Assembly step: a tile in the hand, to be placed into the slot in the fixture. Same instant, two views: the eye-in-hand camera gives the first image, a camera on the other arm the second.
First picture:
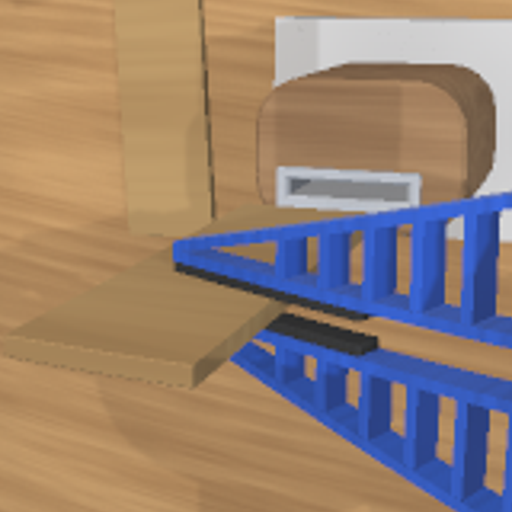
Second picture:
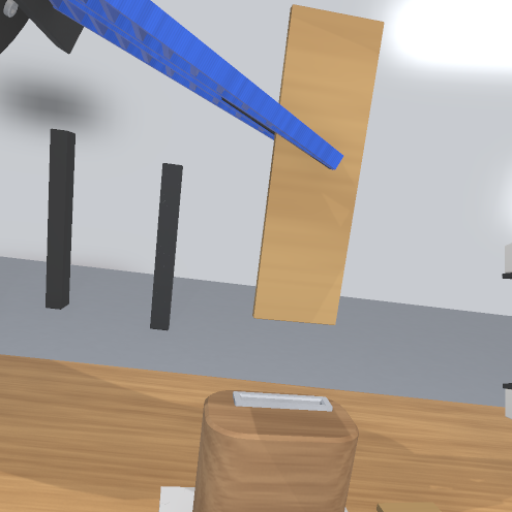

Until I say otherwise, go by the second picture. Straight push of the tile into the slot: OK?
Yes. It's lined up and straight, so push it straight in.
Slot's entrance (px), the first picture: (346, 191)
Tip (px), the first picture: (310, 215)
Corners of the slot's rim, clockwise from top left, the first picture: (287, 179), (407, 186), (407, 202), (287, 195)
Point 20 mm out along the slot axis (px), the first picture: (319, 209)
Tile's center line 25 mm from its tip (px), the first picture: (266, 246)
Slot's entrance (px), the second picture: (282, 399)
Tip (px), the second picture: (293, 320)
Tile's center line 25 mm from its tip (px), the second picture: (305, 241)
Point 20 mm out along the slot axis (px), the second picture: (291, 340)
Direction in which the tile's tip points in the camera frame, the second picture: [-0.12, 0.97, 0.23]
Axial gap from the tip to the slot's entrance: 26.6 mm
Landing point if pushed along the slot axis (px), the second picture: (282, 399)
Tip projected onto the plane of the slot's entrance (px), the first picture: (347, 190)
